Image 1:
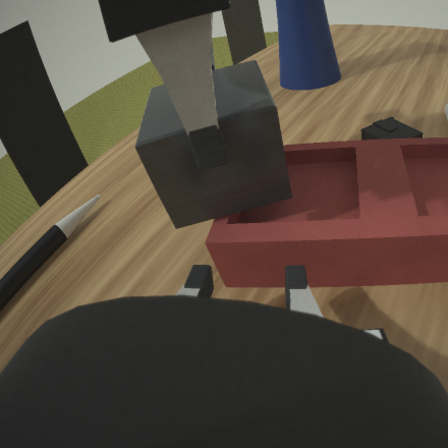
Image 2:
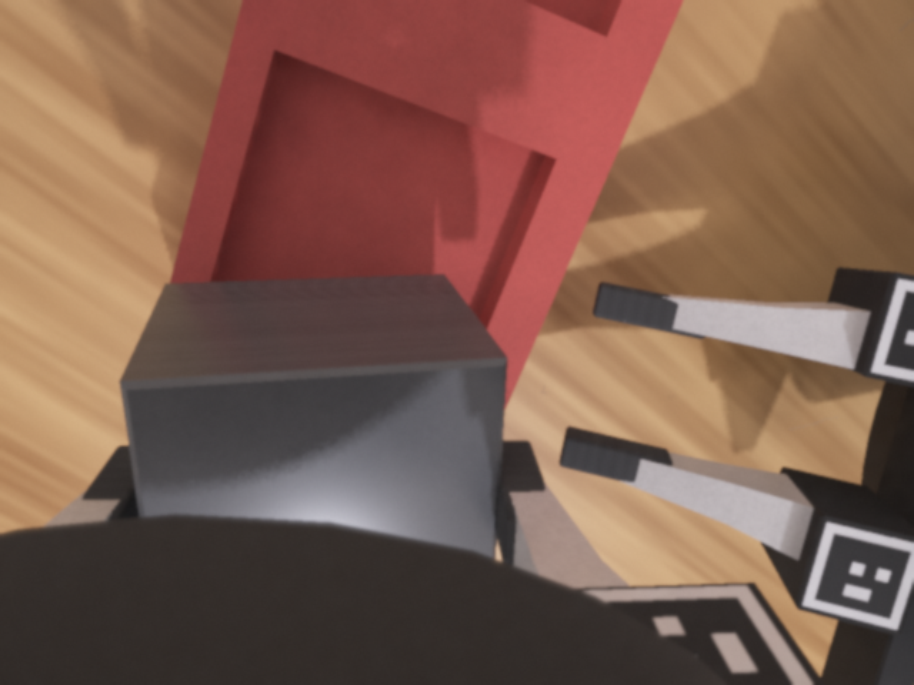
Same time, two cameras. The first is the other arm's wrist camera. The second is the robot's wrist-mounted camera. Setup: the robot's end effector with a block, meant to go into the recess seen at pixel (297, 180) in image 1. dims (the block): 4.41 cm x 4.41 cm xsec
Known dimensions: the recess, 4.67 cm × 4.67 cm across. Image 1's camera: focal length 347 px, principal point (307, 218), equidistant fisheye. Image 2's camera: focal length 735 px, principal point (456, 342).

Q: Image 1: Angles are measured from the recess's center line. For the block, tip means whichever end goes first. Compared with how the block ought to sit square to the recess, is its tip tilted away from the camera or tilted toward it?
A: Away from the camera
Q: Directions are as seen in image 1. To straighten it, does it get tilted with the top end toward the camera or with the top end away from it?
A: Top away
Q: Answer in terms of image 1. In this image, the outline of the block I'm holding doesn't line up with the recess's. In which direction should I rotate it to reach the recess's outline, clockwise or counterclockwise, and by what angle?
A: Clockwise, 19.0°.
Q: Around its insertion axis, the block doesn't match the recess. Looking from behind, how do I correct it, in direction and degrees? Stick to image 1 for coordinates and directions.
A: Clockwise by 19.0°
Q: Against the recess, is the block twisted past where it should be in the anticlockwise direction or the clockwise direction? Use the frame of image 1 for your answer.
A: anticlockwise
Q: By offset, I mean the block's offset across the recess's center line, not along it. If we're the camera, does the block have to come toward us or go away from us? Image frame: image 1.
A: toward us
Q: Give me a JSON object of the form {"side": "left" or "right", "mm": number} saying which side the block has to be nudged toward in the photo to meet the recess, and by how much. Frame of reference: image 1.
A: {"side": "right", "mm": 27}
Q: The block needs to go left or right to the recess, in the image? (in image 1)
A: Right
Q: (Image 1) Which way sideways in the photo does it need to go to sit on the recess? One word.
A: right
